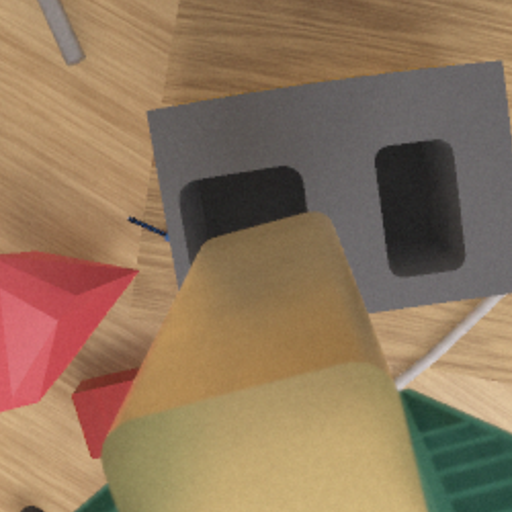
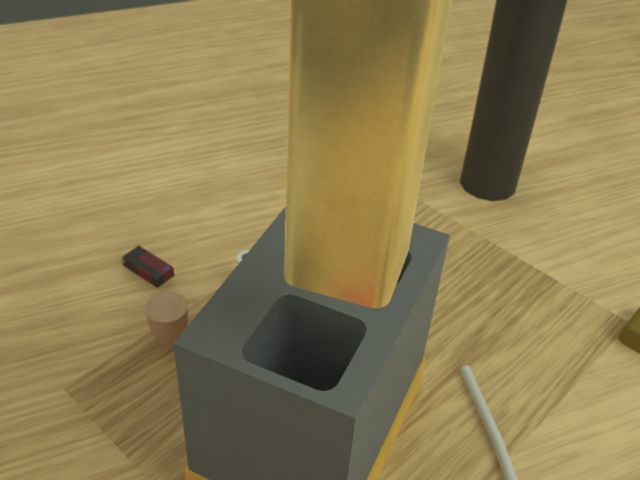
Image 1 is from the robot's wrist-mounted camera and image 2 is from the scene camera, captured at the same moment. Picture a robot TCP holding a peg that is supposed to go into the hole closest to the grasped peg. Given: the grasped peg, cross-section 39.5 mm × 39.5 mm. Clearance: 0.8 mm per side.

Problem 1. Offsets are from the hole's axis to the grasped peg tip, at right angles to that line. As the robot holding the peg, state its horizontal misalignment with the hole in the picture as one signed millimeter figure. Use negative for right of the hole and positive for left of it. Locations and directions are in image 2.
-14 mm
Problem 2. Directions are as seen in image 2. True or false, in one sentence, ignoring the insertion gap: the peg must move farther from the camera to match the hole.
False, it must not move farther from the camera.
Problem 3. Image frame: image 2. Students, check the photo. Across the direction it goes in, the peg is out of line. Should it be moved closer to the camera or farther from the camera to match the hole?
Closer
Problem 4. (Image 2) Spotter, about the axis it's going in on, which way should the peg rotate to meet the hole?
Clockwise
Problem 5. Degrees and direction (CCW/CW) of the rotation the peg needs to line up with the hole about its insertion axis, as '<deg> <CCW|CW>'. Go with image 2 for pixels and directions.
6.3 CW
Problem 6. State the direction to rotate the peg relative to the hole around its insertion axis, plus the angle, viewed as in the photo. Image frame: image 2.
clockwise, 6.3°
